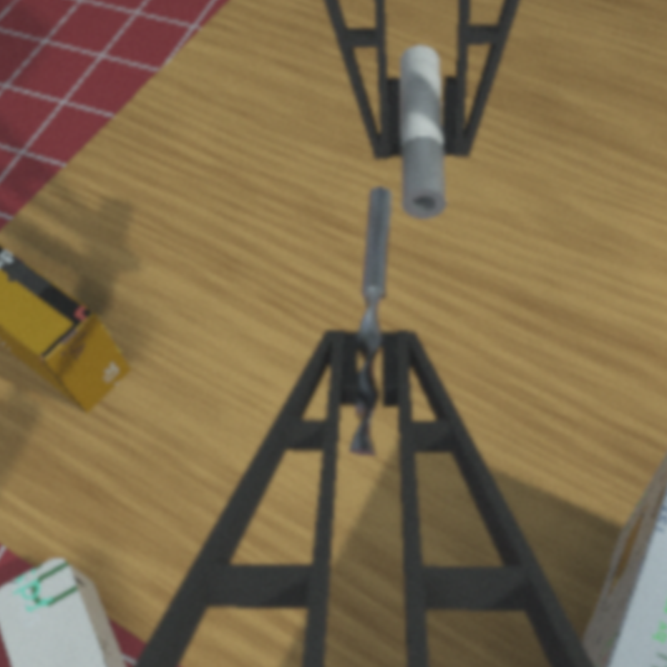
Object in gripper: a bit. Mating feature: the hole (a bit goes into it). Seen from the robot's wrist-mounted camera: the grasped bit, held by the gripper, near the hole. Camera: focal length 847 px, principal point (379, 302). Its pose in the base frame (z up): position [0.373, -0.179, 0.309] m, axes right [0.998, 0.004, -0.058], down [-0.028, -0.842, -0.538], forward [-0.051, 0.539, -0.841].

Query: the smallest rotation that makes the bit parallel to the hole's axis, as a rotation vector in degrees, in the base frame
[1, 0, 3]

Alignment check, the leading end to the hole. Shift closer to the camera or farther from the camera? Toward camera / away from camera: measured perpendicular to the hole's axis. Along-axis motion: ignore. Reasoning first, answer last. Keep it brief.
Leading end at (380, 193), hole at (423, 204)
Gap along the axis ≈ 0.8 mm
Pushed straight in, it lands at (380, 189)
Its miss has a component of 15.2 px closer to the camera
Scale that way ≈ 3.35 px/mm
Offset = 15.2 / 3.35 = 4.5 mm
Final answer: Farther

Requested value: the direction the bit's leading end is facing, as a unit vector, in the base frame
[0.04, 1.00, -0.05]

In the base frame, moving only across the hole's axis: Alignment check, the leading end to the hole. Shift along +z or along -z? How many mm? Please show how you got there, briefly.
Move right ≈ 8.7 mm, along [1.00, 0.00, -0.03]
Move farther from the camera ≈ 4.5 mm, along [-0.03, -0.04, -1.00]
z: 8.7 × -0.03 + 4.5 × -1.0 = -4.8 mm
Final answer: 4.8 mm -z

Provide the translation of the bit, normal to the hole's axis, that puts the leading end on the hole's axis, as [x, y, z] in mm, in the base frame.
[8.5, -0.2, -4.8]

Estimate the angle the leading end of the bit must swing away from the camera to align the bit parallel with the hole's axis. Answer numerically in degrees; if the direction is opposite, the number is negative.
-1

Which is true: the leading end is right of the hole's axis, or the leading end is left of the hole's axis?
Left

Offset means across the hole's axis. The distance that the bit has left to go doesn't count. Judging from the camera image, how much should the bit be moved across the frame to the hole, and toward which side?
8.7 mm toward the right

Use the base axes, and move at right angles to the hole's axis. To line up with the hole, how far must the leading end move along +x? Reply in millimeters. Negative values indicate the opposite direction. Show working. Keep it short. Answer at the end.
Move right ≈ 8.7 mm, along [1.00, 0.00, -0.03]
Move farther from the camera ≈ 4.5 mm, along [-0.03, -0.04, -1.00]
x: 8.7 × 1.0 + 4.5 × -0.03 = 8.6 mm
Final answer: 8.6

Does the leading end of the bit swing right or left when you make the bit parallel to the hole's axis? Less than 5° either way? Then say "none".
none

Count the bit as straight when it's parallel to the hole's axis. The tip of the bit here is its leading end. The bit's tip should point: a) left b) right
a
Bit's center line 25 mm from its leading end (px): (373, 294)
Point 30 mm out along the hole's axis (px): (427, 328)
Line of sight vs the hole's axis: 49°
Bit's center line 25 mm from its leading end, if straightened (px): (379, 295)
